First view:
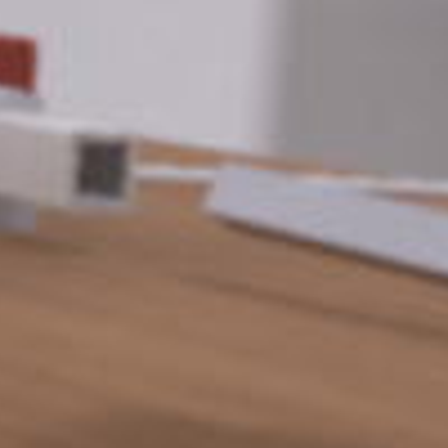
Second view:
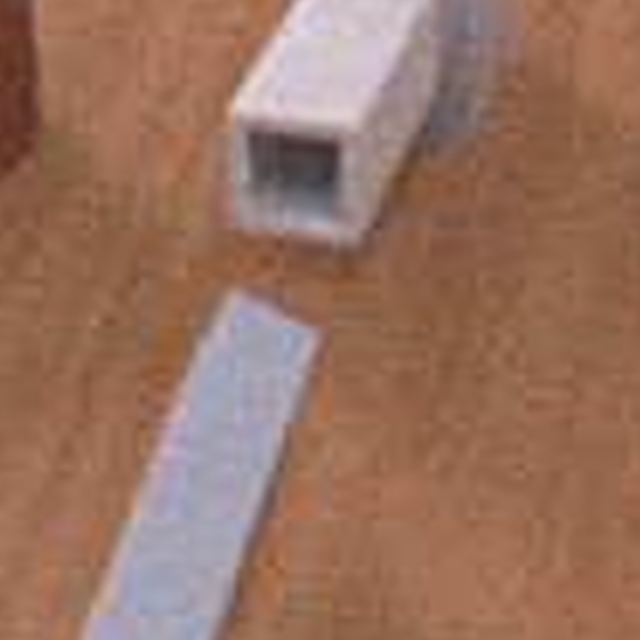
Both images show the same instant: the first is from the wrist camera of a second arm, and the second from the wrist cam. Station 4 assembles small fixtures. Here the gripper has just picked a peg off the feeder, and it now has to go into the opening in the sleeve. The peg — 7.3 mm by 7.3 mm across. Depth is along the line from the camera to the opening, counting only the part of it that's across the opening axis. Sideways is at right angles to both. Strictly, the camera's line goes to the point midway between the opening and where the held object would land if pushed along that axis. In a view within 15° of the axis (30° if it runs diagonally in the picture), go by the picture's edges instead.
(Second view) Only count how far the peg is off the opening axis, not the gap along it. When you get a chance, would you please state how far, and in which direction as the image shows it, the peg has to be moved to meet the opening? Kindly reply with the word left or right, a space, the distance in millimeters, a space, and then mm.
left 4 mm

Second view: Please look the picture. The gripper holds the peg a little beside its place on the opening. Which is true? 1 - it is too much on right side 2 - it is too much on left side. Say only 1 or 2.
1

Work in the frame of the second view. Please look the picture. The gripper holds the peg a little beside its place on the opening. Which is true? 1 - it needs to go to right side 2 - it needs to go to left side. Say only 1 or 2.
2

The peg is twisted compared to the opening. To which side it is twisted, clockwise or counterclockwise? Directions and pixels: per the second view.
Clockwise

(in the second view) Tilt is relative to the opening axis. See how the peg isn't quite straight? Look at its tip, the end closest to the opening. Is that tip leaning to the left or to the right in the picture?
Left

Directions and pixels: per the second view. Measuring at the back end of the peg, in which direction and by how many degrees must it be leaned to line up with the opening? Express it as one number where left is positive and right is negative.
+4°
